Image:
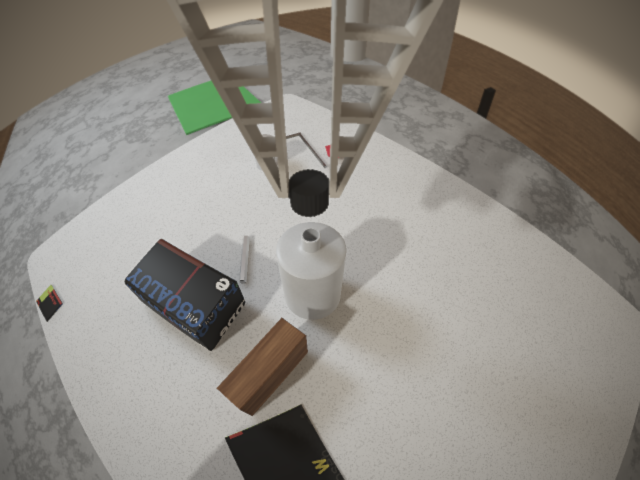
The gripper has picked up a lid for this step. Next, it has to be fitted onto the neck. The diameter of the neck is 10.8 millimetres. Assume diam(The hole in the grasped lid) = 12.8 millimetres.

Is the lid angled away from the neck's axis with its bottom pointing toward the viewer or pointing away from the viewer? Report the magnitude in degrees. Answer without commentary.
Toward, 1 deg
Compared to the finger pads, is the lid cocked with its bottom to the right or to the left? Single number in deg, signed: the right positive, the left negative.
0
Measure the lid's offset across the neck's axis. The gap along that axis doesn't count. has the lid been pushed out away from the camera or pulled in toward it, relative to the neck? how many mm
pulled in toward the camera, 7.9 mm
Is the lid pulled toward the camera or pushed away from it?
pulled
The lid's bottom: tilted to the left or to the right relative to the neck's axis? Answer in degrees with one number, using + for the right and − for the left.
0
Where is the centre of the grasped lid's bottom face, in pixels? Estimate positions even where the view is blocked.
[309, 203]
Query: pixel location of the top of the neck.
[310, 234]
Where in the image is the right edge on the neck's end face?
[320, 234]
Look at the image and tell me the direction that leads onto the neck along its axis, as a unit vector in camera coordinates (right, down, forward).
[-0.01, 0.60, 0.80]
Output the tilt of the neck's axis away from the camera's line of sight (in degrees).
38 deg
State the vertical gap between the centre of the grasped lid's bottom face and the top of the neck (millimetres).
33.2 mm
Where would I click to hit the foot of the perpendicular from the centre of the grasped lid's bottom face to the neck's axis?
[309, 191]
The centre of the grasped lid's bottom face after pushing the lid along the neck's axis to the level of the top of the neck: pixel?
[310, 246]
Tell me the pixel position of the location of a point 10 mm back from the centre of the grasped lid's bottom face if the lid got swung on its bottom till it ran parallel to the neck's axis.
[309, 186]
